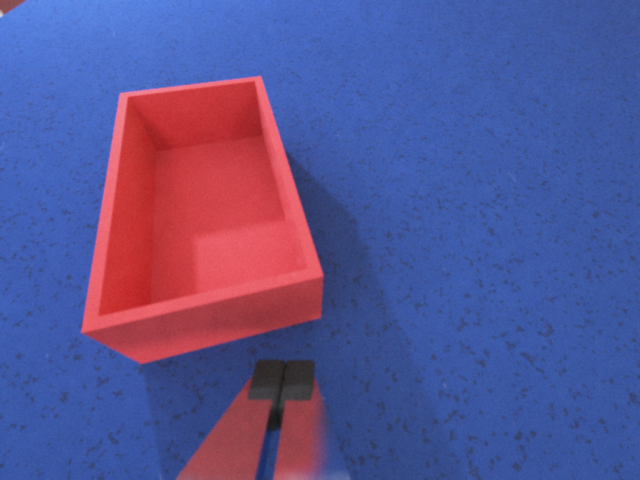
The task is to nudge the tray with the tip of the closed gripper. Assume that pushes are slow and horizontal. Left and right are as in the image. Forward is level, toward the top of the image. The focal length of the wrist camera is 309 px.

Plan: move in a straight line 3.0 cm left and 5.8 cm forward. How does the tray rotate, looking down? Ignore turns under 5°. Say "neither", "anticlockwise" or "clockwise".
neither
